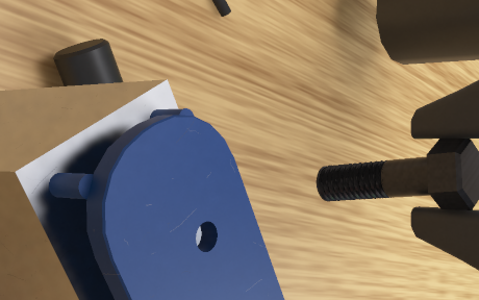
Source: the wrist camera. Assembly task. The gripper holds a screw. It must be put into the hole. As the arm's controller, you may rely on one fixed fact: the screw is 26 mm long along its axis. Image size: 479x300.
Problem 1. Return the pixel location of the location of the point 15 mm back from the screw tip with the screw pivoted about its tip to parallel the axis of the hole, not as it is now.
(407, 186)
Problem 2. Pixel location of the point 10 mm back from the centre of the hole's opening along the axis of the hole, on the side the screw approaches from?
(240, 240)
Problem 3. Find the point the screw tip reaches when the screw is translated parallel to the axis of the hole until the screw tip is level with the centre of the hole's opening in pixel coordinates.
(131, 175)
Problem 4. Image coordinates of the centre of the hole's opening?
(206, 236)
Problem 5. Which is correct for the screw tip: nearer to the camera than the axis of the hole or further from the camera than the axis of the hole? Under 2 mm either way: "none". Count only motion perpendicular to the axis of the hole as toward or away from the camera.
nearer
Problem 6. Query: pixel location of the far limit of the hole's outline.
(217, 237)
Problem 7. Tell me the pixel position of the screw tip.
(325, 183)
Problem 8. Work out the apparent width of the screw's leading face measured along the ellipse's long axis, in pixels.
36
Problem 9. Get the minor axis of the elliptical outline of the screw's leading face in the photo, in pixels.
20
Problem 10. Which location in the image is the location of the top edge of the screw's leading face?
(325, 165)
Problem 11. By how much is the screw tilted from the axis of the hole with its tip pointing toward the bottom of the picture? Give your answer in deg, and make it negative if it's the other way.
5
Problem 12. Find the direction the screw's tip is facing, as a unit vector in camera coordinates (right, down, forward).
[-0.83, 0.09, 0.55]
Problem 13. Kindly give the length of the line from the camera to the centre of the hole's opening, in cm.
16.3 cm
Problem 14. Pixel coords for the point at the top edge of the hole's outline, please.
(208, 221)
